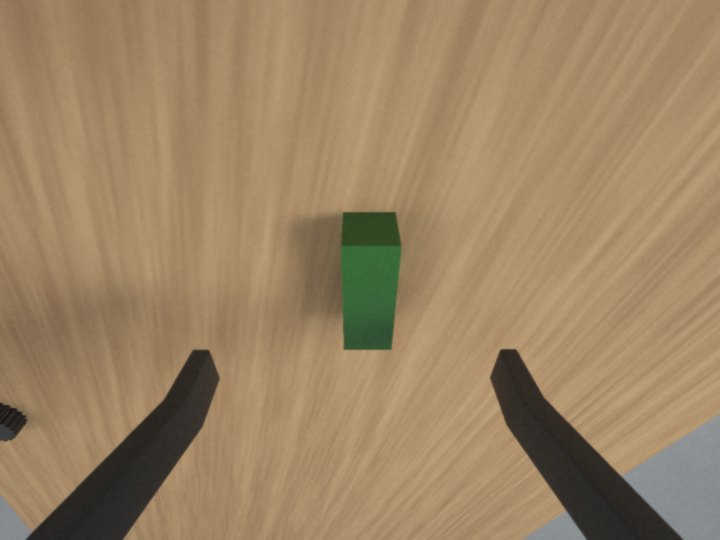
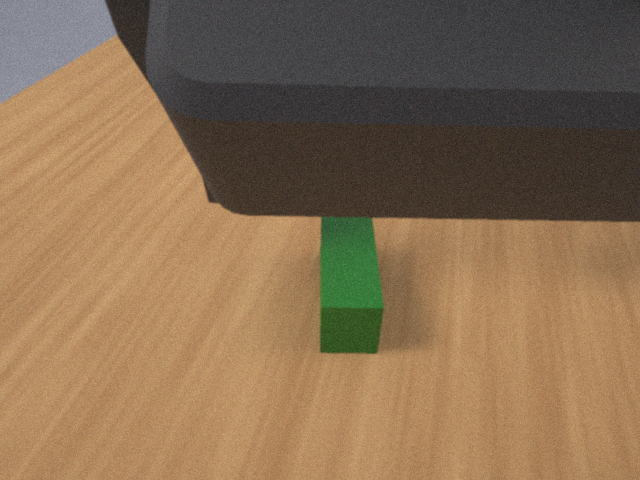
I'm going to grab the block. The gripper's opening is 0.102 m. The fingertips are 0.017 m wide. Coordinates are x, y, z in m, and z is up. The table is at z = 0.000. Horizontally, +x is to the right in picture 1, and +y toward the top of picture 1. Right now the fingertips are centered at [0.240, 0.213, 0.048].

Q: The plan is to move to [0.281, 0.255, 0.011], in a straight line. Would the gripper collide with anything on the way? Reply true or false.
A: false

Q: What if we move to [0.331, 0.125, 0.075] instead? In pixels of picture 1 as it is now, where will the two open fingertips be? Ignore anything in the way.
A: [443, 533] and [664, 531]

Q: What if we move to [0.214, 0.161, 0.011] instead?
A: [211, 369] and [402, 368]
